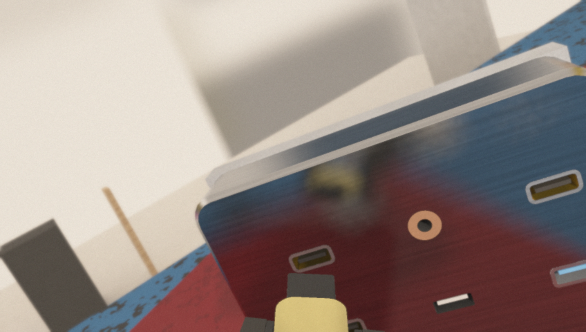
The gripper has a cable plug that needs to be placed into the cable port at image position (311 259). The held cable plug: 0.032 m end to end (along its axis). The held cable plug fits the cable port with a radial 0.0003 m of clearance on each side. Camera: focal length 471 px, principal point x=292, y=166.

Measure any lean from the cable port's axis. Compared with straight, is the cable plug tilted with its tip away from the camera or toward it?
It's tilted with its tip toward the camera.

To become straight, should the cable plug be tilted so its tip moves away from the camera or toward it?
It should be tilted so its tip moves away from the camera.

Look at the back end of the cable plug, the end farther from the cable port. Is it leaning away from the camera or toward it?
Away

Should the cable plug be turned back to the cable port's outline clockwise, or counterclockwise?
counterclockwise

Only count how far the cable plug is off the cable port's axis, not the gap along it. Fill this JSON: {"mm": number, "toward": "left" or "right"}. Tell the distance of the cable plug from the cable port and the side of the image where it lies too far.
{"mm": 1, "toward": "right"}

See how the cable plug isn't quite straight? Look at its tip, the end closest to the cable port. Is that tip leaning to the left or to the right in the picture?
Left

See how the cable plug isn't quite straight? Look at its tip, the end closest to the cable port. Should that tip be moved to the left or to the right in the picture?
Right

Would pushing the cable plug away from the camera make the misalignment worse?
No

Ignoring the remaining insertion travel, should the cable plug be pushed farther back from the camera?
Yes.
